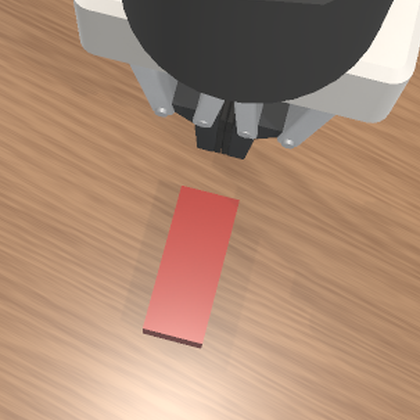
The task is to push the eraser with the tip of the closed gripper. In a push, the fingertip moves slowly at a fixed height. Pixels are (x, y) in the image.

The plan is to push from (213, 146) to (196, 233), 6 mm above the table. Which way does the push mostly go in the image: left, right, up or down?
down

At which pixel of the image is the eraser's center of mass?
(191, 266)

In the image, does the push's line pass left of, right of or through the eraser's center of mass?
Through it

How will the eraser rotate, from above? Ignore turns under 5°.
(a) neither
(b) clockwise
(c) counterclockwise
a
